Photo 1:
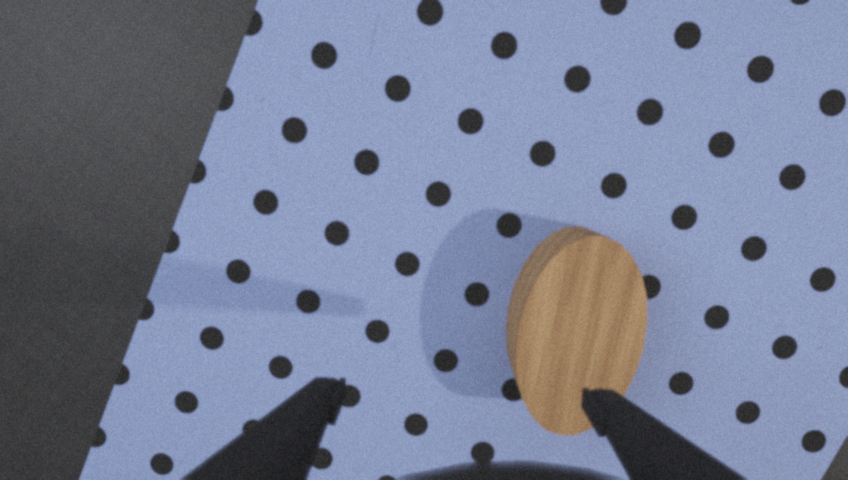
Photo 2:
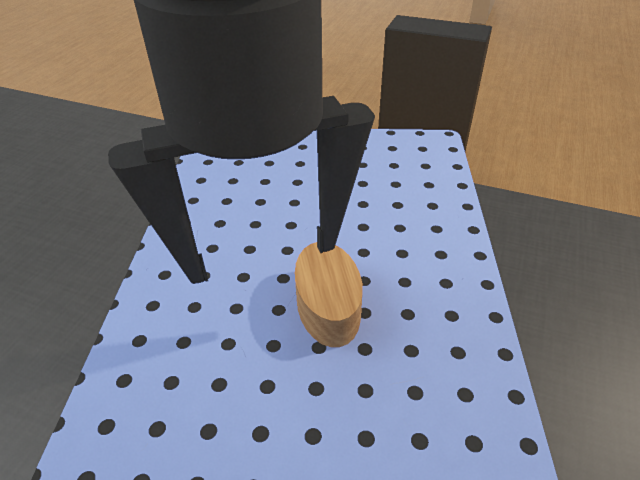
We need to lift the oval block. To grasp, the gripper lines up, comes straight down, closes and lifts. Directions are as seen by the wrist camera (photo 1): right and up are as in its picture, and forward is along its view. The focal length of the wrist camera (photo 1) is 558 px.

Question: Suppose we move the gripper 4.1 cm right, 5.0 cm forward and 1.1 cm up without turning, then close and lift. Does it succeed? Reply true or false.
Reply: true

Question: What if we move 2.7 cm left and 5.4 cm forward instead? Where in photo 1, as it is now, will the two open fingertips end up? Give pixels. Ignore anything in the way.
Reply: [293, 348] and [466, 355]

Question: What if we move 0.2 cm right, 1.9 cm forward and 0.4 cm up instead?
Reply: [360, 358] and [570, 367]

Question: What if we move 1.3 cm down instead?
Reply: [346, 435] and [581, 446]

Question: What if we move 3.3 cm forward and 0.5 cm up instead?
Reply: [360, 345] and [552, 353]

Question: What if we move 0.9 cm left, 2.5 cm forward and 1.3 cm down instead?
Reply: [330, 408] and [532, 417]

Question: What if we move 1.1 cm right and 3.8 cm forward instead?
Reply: [394, 357] and [582, 365]

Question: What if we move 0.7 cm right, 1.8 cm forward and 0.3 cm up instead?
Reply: [378, 359] and [588, 368]
